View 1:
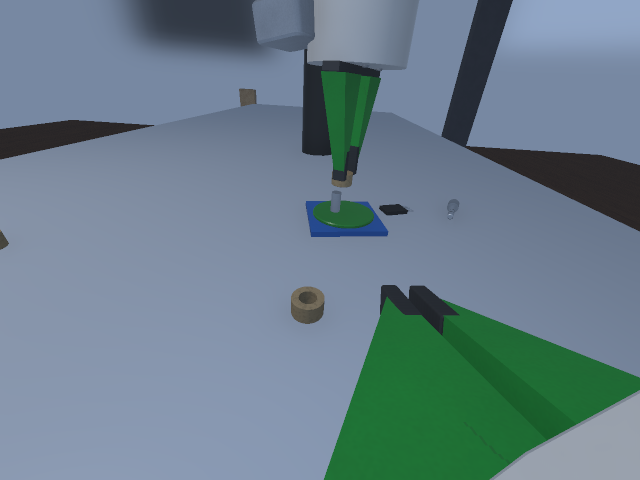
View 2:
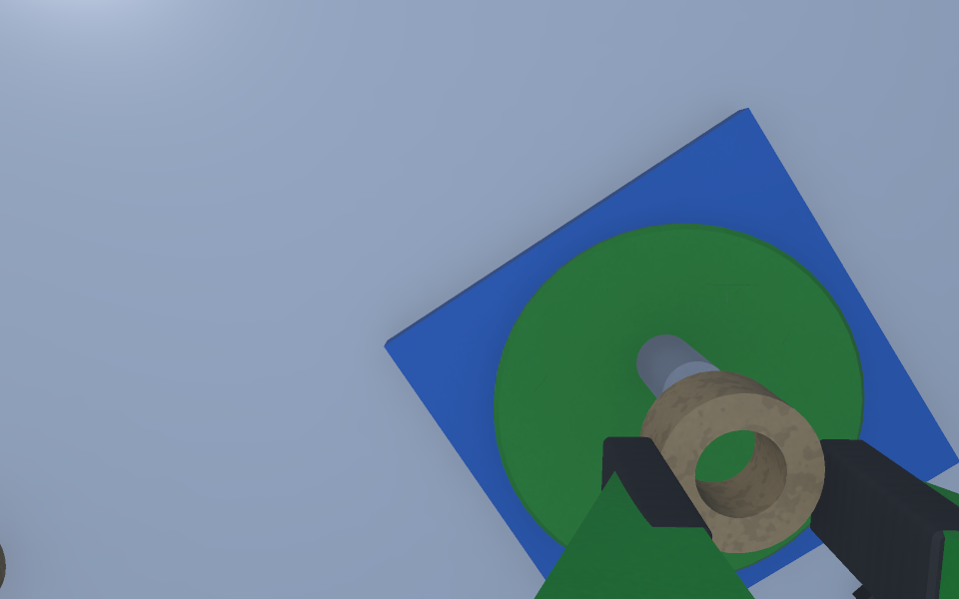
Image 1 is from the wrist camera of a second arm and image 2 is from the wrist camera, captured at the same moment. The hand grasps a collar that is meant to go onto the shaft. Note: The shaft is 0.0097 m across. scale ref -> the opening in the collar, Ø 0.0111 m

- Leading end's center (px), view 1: (341, 184)
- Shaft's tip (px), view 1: (336, 192)
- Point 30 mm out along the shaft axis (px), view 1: (339, 162)
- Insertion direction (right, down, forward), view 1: [-0.05, 0.86, 0.51]
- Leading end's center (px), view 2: (713, 443)
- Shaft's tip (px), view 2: (696, 394)
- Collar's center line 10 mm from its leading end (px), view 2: (737, 469)
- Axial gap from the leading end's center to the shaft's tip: 9 mm
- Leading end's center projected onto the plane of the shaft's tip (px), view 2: (695, 422)
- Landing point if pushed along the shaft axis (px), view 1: (340, 193)
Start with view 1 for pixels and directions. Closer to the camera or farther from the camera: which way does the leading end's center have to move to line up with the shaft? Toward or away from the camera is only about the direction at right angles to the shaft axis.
Farther
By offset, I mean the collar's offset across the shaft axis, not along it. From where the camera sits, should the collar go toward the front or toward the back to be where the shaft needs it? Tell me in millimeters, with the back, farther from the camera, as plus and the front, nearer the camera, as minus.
+1 mm
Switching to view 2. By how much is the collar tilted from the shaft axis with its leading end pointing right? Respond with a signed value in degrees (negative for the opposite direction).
0.0
